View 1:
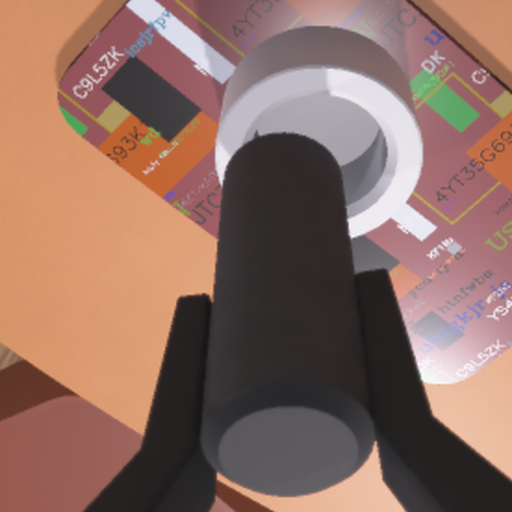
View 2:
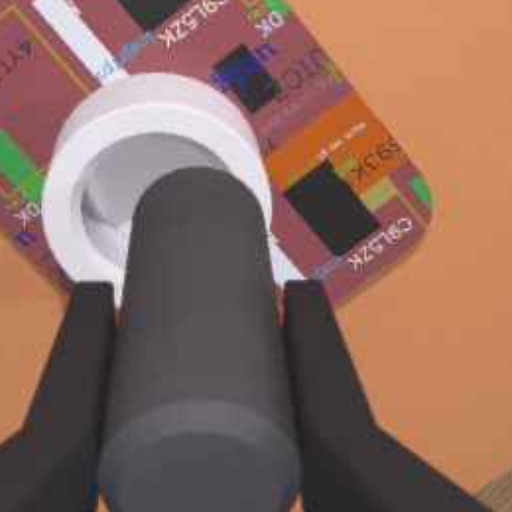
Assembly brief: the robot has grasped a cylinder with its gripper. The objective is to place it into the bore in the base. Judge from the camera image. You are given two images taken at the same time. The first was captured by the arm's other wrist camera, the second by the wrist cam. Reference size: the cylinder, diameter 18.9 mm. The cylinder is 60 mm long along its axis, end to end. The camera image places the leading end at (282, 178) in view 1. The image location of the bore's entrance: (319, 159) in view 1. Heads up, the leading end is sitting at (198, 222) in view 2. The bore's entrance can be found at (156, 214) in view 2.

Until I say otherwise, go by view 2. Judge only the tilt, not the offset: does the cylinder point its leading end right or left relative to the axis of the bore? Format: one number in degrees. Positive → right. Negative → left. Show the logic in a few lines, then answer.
Leading end at (198, 222)
50 mm back along its center line: (199, 434)
If it were straight, that would be at (218, 428)
The difference has a component of 18.7 px left
At about 10.2 px/mm, that's 18.7 / 10.2 = 1.8 mm
Its back end leans asin(1.8 / 50) = 2° that way, so its leading end points right
So: 2
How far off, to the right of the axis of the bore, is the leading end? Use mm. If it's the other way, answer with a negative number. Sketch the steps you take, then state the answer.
Leading end at (198, 222), bore at (156, 214)
Gap along the axis ≈ 3.7 mm
Pushed straight in, it lands at (197, 211)
Its miss has a component of 41.0 px right
Scale that way ≈ 6.84 px/mm
Offset = 41.0 / 6.84 = 6.0 mm
So: 6.0
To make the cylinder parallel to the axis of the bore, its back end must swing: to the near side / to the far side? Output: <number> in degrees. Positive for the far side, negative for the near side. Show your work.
If it were straight, the cylinder would be seen about 24° from end-on
It's seen about 25° from end-on
Its back end leans 25 - 24 = 1° to the far side, so its leading end points to the near side
So: -1
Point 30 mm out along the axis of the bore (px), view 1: (321, 271)
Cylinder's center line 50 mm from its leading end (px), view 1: (287, 395)
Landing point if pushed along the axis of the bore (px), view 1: (283, 166)
